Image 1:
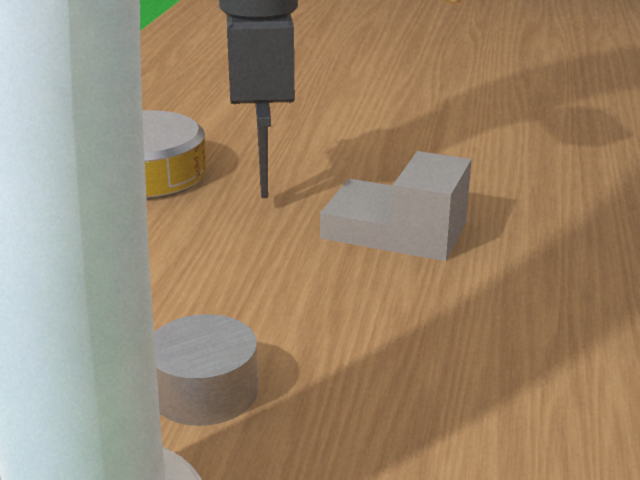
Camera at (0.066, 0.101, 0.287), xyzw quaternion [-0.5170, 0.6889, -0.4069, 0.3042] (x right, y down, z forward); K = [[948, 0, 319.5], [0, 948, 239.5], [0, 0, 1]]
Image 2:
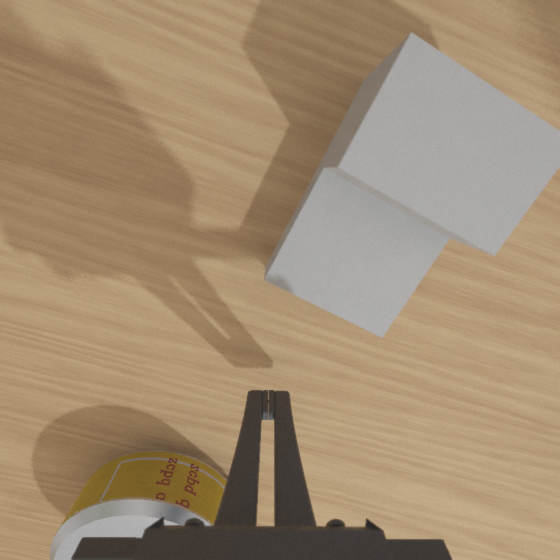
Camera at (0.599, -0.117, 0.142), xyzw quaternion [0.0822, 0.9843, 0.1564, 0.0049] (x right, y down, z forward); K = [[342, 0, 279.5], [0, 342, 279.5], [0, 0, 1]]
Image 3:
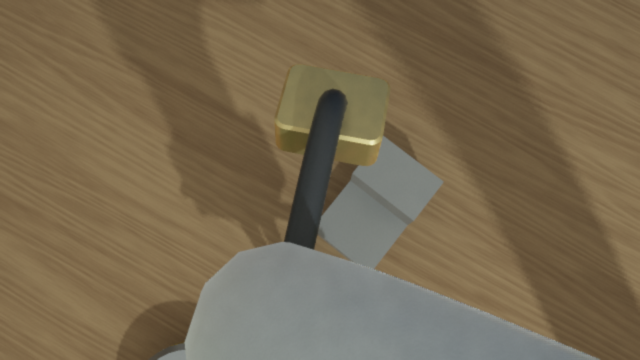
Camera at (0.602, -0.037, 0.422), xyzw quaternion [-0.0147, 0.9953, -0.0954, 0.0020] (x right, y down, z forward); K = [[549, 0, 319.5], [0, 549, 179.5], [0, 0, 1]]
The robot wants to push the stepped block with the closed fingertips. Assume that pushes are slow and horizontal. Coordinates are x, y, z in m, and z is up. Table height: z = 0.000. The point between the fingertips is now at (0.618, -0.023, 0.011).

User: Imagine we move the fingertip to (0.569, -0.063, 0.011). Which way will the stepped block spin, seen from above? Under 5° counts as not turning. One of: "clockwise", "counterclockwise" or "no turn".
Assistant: counterclockwise

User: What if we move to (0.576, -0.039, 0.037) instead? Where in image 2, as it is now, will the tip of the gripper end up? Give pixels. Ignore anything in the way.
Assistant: (373, 382)
